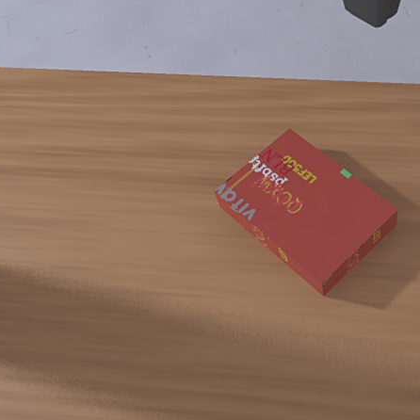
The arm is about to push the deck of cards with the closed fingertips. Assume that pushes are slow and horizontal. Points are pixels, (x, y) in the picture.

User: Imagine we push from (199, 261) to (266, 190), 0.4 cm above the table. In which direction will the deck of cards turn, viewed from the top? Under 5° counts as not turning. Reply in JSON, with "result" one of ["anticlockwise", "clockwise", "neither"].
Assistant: {"result": "clockwise"}
